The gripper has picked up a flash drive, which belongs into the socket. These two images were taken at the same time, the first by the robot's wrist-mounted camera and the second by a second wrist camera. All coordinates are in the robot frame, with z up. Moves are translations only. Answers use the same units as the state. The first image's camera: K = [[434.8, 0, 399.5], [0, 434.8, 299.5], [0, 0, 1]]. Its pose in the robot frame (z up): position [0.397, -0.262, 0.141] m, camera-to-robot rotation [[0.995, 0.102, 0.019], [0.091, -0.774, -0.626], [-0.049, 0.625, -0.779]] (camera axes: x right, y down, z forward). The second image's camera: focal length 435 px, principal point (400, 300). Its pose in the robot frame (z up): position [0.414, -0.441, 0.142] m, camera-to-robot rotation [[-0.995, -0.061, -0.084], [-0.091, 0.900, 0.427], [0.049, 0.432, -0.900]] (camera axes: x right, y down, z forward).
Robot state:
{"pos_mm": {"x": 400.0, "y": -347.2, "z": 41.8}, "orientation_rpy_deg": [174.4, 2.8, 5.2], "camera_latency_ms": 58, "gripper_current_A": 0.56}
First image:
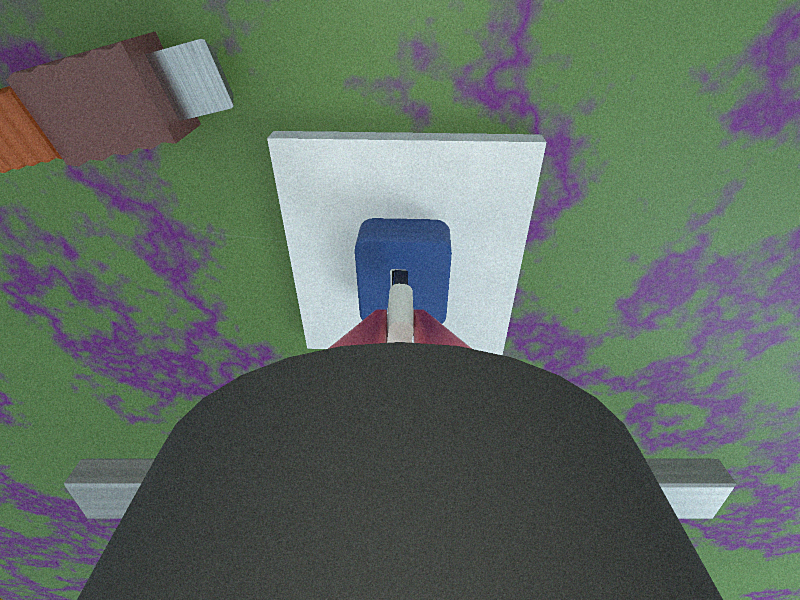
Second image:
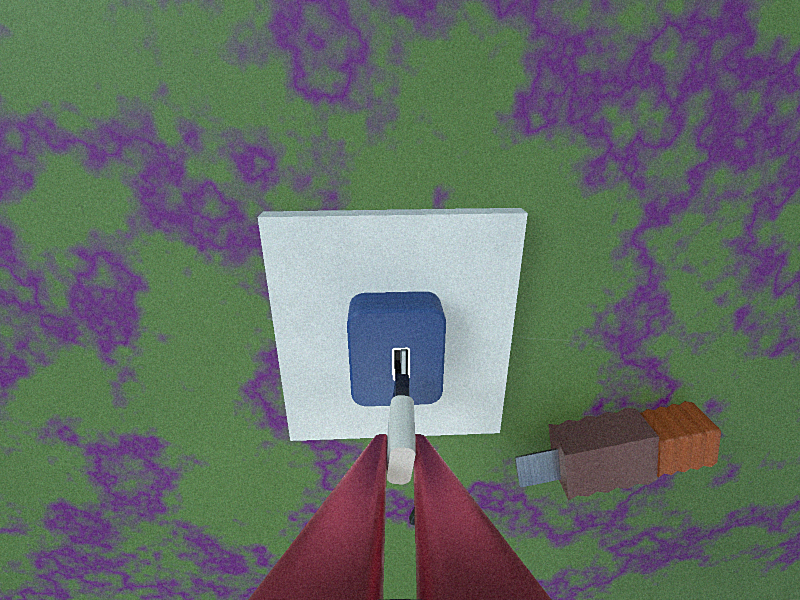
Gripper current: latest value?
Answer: 0.56 A
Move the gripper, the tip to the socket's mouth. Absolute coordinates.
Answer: {"x": 399.9, "y": -351.9, "z": 35.2}
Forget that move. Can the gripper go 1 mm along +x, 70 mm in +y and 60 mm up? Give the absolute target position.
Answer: {"x": 401.0, "y": -277.2, "z": 101.8}
